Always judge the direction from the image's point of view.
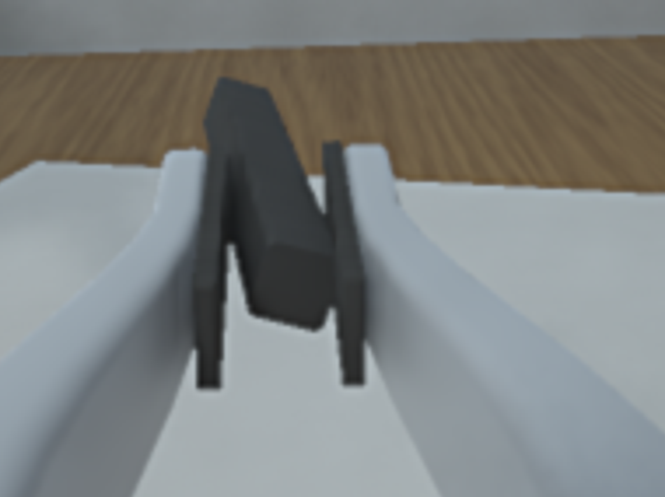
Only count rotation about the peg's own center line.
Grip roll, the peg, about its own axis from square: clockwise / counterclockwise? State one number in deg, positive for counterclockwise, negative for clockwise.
-20
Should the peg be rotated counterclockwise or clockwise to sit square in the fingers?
counterclockwise
